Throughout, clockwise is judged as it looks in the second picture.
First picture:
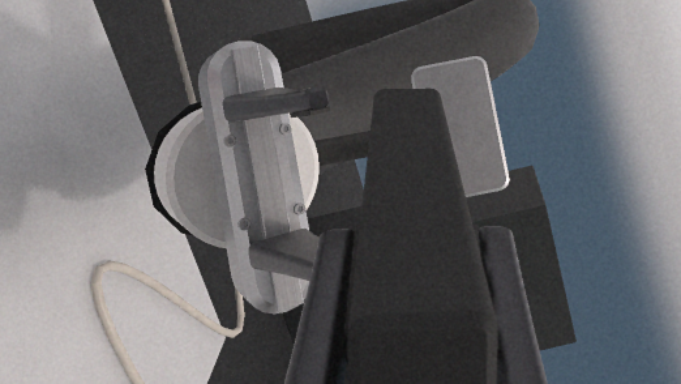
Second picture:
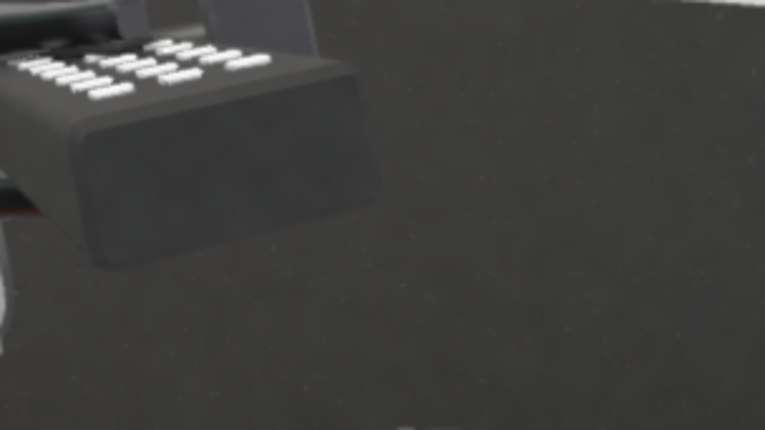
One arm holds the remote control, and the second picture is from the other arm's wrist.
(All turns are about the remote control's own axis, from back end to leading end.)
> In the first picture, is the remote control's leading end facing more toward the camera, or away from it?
away

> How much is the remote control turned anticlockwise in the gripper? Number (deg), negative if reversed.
0
